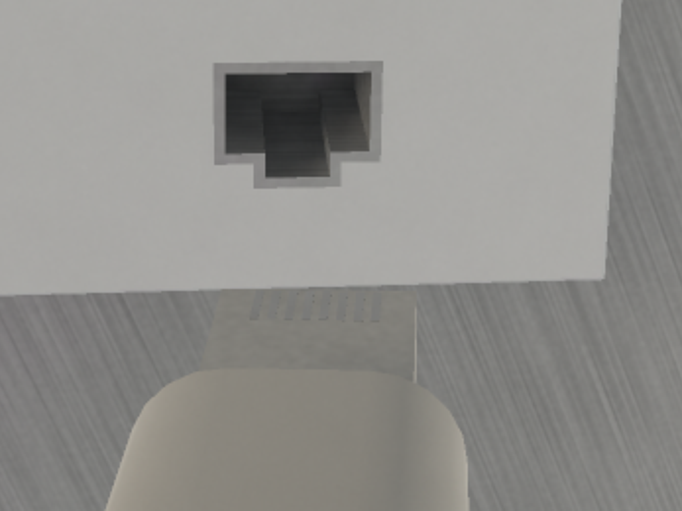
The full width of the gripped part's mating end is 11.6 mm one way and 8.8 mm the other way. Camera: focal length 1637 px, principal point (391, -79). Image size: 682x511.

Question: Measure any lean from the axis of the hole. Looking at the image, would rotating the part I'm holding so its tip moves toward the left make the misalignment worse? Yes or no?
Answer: No
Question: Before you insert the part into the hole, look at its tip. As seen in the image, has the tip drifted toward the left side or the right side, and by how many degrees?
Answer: The right side, 7.6 degrees
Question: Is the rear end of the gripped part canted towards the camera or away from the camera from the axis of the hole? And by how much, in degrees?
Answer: 1.0° towards
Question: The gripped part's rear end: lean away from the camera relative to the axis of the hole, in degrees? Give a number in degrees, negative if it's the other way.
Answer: -1.0
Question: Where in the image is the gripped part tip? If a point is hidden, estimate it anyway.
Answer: (319, 338)
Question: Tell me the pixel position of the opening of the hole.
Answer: (298, 112)
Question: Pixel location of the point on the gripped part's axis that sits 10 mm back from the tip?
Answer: (306, 429)
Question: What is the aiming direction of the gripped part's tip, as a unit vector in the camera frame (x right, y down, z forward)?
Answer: [0.03, -0.25, 0.97]
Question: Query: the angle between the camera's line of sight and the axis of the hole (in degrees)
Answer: 21.3
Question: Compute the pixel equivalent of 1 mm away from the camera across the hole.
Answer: 11.3
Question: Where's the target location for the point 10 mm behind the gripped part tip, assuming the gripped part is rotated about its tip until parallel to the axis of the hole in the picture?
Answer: (331, 429)
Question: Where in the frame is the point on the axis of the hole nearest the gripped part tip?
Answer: (329, 343)
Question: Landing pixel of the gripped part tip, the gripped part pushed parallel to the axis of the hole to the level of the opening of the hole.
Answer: (291, 108)
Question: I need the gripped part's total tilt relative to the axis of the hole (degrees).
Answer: 7.7
